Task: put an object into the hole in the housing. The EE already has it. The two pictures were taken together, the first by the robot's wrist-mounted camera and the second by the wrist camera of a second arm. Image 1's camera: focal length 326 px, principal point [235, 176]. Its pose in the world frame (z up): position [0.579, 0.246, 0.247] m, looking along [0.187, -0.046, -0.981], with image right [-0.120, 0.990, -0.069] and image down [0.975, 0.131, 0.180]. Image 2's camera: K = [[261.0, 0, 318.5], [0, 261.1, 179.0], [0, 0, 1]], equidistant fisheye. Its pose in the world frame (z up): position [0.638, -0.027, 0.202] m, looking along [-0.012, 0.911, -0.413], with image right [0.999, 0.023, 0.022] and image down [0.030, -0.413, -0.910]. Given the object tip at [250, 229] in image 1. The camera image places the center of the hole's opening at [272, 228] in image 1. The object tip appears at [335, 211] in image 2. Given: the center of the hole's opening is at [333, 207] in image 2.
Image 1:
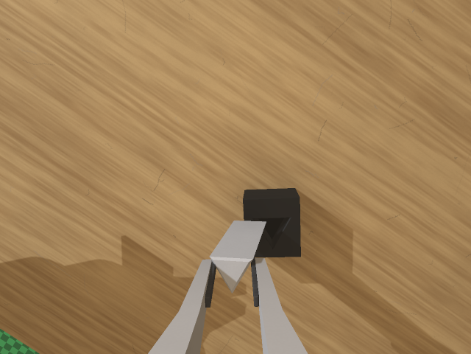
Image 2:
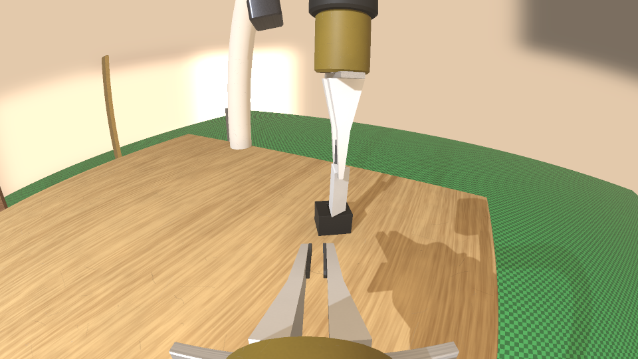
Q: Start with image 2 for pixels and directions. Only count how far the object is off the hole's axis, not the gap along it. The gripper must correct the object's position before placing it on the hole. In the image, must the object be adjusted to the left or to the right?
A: To the left
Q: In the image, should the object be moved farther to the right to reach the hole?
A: No
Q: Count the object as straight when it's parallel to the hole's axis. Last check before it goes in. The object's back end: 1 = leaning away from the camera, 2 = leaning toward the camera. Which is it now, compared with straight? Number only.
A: 2
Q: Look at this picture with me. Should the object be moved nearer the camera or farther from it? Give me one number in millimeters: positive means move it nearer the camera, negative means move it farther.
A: -14.7 mm
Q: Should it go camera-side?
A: No.
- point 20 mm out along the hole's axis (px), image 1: [273, 239]
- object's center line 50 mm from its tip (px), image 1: [236, 259]
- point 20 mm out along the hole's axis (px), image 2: [333, 193]
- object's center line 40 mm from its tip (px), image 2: [337, 184]
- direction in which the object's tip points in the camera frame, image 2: [-0.03, 0.85, 0.53]
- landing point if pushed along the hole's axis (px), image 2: [335, 213]
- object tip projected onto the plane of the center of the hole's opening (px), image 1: [250, 228]
